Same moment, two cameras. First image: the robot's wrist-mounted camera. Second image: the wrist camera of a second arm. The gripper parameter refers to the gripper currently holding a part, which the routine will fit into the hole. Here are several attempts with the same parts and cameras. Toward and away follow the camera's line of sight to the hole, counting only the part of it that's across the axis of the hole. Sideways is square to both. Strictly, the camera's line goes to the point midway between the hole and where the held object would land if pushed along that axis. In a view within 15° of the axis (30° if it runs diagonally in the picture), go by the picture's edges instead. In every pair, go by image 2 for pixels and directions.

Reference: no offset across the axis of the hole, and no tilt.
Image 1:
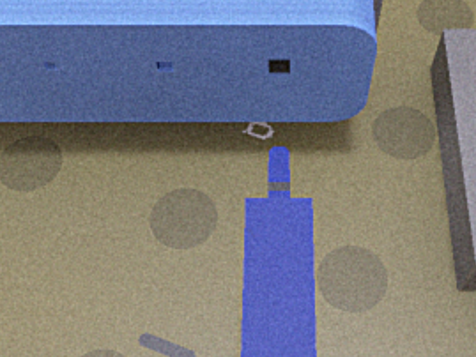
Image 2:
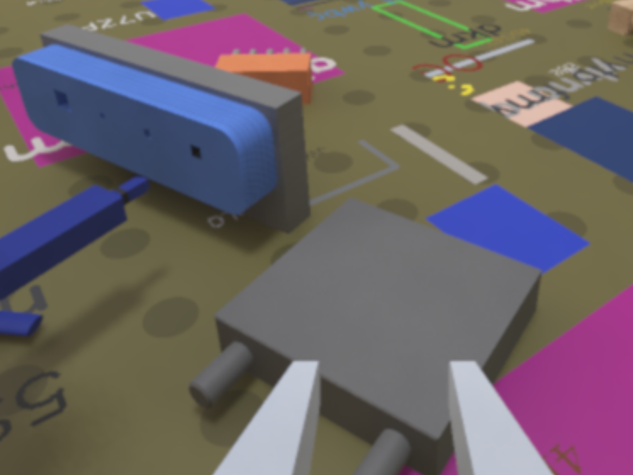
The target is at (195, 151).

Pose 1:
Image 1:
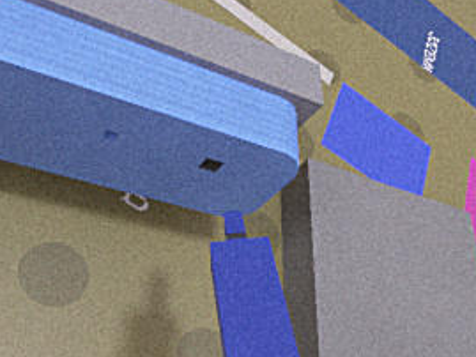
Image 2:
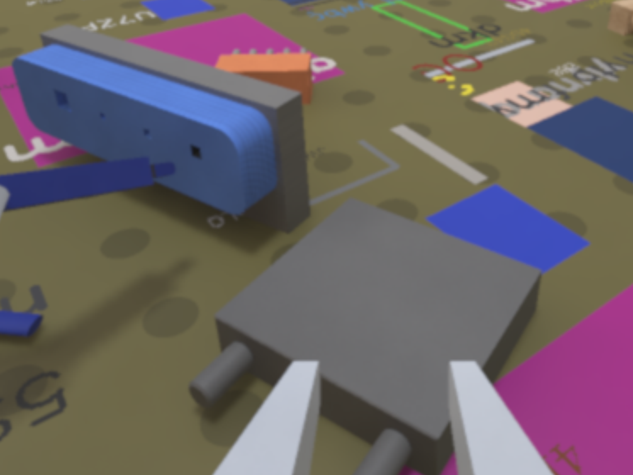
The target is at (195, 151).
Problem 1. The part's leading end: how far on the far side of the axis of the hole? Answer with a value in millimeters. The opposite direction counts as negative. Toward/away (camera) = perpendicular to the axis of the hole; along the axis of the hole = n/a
-4.3
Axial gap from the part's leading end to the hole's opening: 11.7 mm

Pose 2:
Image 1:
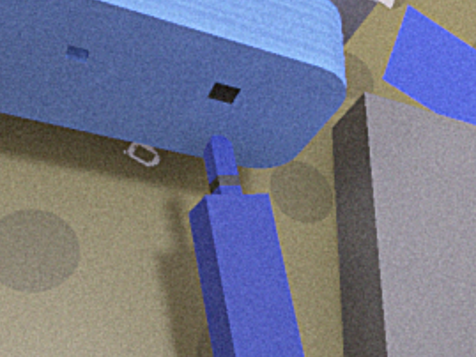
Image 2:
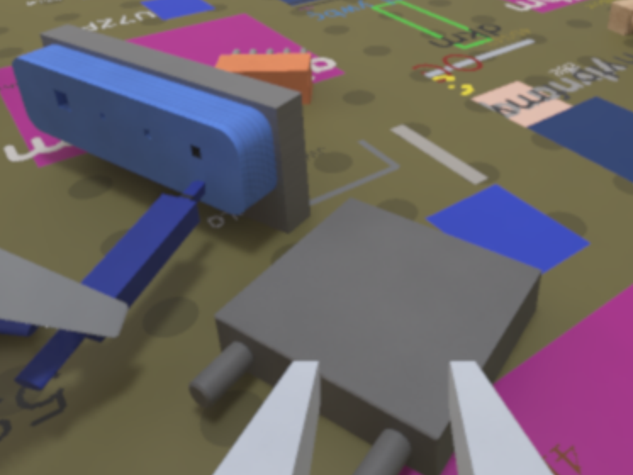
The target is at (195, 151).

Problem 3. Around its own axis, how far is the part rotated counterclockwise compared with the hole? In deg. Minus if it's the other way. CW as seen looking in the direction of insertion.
-3

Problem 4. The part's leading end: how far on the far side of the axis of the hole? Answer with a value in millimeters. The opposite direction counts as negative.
4.4

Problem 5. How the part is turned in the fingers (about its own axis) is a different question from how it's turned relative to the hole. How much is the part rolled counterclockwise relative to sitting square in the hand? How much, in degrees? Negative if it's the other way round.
-29
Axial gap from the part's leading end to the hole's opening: 1.4 mm
